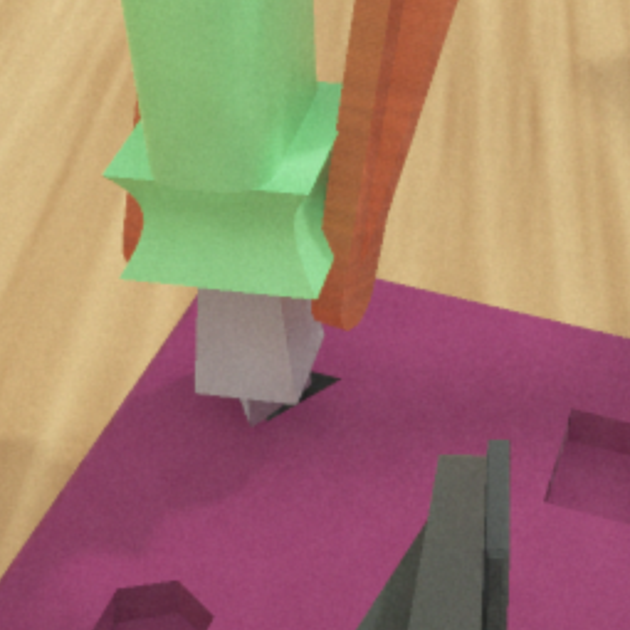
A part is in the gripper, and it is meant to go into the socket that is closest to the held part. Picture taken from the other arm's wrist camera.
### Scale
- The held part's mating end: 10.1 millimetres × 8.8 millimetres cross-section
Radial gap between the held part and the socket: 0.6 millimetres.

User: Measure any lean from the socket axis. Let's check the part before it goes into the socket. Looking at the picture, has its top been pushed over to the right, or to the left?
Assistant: Left
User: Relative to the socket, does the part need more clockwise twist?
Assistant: Yes.
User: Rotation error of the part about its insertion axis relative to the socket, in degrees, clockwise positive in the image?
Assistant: -5
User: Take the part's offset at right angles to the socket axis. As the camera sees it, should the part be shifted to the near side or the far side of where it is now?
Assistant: the far side
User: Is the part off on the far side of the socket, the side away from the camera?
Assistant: No
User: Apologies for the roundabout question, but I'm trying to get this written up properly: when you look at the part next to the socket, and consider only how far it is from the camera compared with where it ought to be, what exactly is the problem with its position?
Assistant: It's too close to the camera
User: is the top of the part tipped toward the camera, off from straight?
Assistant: no
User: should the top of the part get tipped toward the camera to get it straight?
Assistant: yes
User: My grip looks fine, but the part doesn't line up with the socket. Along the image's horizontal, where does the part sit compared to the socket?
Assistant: To the left of it.
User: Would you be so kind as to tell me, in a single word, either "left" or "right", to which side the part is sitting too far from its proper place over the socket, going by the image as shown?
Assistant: left
